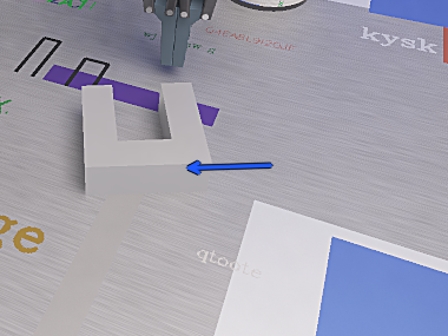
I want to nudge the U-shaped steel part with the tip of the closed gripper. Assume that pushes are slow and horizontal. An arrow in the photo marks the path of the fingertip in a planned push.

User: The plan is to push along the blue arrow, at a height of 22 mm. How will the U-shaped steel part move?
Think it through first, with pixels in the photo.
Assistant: The push goes from (270, 165) to (189, 167).
In the photo, it goes mostly left.
The center of mass is at (141, 141). Projected to the push's height, it's at (142, 132).
The push's line passes below the center of mass.
Pushing left, below the center of mass, turns it clockwise.
Answer: It slides, and turns clockwise by about 15° (seen from above).
